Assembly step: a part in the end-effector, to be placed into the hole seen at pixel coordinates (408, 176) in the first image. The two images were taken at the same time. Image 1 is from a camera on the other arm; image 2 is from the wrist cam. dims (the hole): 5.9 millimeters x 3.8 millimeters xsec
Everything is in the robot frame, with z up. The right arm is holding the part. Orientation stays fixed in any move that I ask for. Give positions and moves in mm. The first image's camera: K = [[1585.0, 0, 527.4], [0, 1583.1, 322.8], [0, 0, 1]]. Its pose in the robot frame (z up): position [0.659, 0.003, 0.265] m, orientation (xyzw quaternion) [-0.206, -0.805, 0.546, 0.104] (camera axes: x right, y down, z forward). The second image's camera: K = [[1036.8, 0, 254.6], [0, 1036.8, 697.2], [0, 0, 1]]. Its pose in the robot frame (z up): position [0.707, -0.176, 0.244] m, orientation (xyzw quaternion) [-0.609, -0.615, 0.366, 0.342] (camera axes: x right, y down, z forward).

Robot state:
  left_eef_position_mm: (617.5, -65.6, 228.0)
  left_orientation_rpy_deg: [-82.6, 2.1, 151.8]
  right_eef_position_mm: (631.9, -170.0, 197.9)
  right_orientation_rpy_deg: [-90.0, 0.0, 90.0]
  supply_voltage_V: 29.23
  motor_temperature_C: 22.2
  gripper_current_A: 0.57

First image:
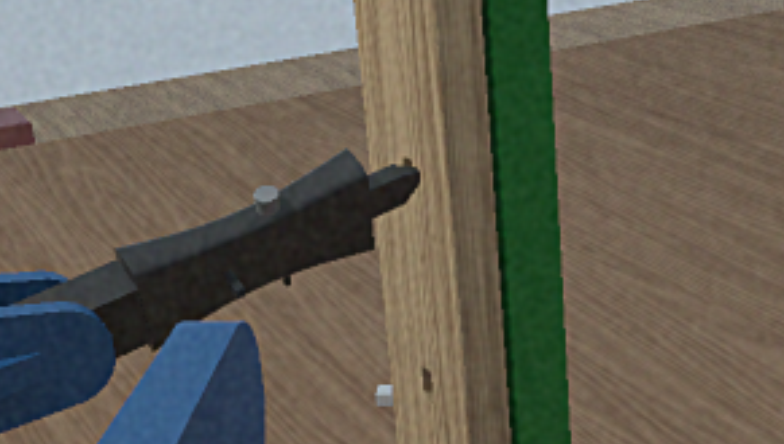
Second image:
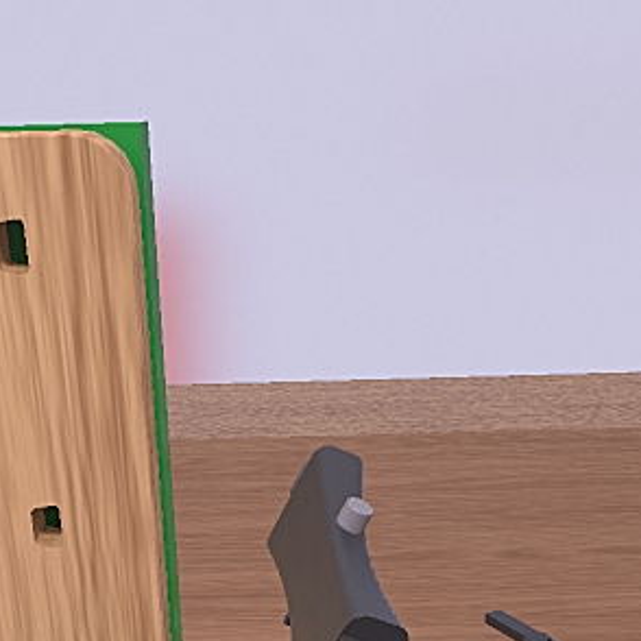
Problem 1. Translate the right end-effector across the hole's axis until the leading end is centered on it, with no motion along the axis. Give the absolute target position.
(631.9, -204.1, 186.9)

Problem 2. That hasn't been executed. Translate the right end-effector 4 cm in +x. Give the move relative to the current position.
(40.0, 0.0, 0.0)
